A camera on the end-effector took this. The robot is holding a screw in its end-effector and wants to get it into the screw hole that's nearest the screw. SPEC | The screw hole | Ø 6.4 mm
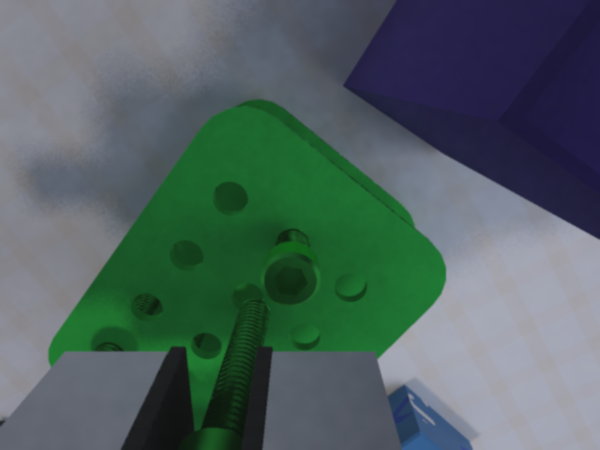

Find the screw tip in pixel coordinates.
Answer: x=255, y=310
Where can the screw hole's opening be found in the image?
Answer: x=247, y=297
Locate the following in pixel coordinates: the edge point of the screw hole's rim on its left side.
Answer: x=231, y=294
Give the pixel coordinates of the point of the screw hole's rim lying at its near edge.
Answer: x=250, y=283
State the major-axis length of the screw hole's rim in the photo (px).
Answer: 32
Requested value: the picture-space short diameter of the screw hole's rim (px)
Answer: 28
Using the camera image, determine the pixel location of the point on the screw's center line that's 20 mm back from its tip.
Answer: x=237, y=379
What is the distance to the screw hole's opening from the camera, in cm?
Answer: 8.5 cm
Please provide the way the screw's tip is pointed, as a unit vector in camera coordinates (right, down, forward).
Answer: [0.04, -0.33, 0.94]
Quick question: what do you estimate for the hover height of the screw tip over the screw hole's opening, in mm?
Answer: 1.2
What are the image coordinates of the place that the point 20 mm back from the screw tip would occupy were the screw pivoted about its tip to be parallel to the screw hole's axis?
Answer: x=241, y=379
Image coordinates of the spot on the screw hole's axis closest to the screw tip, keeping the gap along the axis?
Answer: x=246, y=300
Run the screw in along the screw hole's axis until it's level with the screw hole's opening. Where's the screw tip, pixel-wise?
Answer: x=255, y=307
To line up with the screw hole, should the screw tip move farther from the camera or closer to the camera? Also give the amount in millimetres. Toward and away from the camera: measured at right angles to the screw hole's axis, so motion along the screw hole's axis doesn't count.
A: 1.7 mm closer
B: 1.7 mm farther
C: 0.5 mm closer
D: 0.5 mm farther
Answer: A
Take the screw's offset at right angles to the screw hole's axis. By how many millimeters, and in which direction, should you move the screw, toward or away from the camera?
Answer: 1.7 mm toward the camera
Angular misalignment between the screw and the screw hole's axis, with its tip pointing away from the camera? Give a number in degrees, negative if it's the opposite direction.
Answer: 0
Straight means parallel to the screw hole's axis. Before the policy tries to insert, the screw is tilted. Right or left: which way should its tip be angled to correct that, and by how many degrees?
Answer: Left, 2 degrees
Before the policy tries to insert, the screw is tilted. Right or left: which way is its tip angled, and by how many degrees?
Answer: Right, 2 degrees
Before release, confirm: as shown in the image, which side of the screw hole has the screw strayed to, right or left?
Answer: Right
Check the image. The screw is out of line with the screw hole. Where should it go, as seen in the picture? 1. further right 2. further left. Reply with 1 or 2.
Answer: 2
